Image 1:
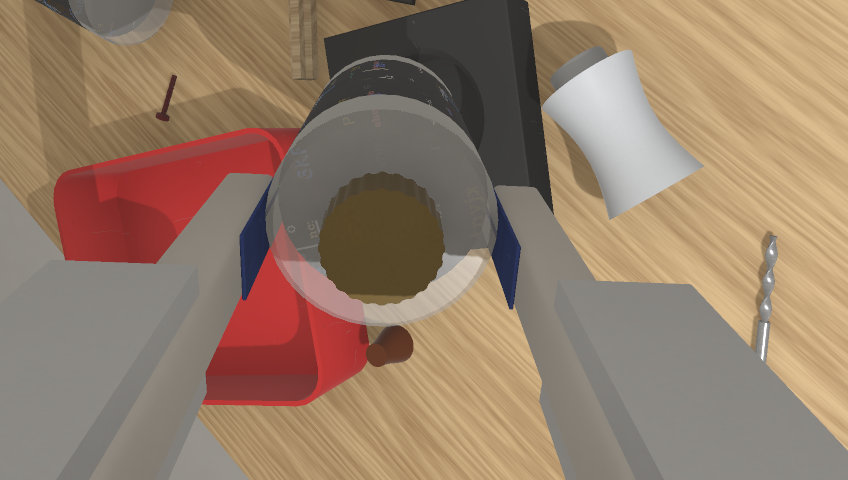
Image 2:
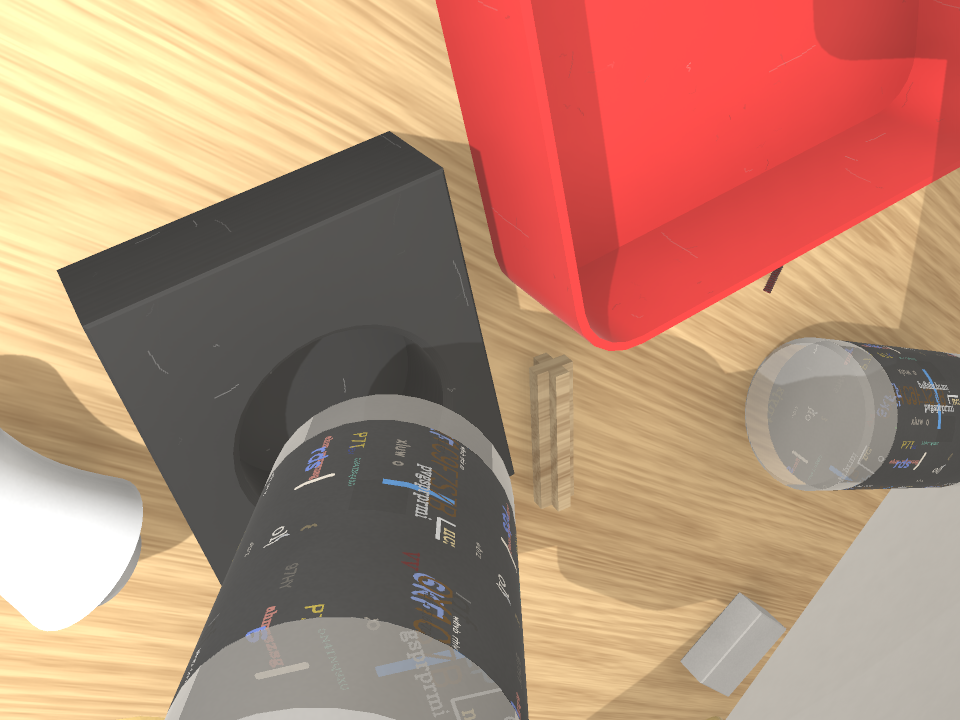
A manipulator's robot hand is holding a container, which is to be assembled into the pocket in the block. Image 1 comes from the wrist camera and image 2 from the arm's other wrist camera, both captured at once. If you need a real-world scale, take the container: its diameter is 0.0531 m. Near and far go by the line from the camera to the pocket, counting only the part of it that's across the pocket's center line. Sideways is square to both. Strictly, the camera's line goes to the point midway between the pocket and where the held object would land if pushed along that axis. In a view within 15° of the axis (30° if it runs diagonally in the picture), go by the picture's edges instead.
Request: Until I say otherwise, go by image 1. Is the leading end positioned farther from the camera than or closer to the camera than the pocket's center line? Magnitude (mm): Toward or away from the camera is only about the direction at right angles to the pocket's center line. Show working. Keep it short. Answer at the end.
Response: Image 1: leading end at (386,129), pocket at (418,120)
Image 2: leading end at (391,503), pocket at (349,431)
Let g be the gap along the axis, d the offset away from image 1's camera, and s the offset downward in image 1
s ≈ 3.5 mm
In image 1 it looks 11.5 mm out along the axis: 0.45 g + 0.89 d - 0.01 s = 11.5
In image 2 it looks 18.1 mm out along the axis: 0.65 g + 0.31 d - 0.7 s = 18.1
Solving: g = 33.5 mm, d = -4.0 mm
So: 4.0 mm closer
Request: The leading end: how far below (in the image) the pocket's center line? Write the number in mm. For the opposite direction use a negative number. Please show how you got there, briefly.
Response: Leading end at (386,129), pocket at (418,120)
Gap along the axis ≈ 33.6 mm
Pushed straight in, it lands at (427,129)
Its miss has a component of 8.6 px down in the image
Scale that way ≈ 2.47 px/mm
Offset = 8.6 / 2.47 = 3.5 mm
So: 3.5
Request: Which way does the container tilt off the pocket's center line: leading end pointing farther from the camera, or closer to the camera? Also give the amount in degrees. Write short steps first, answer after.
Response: Leading end at (386,129)
50 mm back along its center line: (385,167)
If it were straight, that would be at (304,128)
The difference has a component of 67.6 px closer to the camera
At about 2.85 px/mm, that's 67.6 / 2.85 = 23.7 mm
Its tail end leans asin(23.7 / 50) = 28° that way, so its leading end points farther from the camera
So: 28° farther
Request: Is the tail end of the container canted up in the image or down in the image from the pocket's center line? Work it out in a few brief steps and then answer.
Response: Leading end at (386,129)
50 mm back along its center line: (385,167)
If it were straight, that would be at (304,128)
The difference has a component of 36.7 px down in the image
At about 3.41 px/mm, that's 36.7 / 3.41 = 10.8 mm
Its tail end leans asin(10.8 / 50) = 12° that way, so its leading end points up in the image
So: down
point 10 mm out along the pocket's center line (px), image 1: (407,120)
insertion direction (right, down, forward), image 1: [0.44, -0.15, 0.88]
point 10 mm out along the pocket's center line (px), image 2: (366,452)
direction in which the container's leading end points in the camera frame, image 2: [0.00, -0.35, 0.94]
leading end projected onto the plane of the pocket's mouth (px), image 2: (332,424)
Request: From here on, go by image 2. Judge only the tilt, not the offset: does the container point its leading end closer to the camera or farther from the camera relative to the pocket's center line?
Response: farther
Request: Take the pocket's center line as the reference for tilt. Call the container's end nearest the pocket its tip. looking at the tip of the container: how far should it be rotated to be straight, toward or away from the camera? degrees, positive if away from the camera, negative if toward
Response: -24°
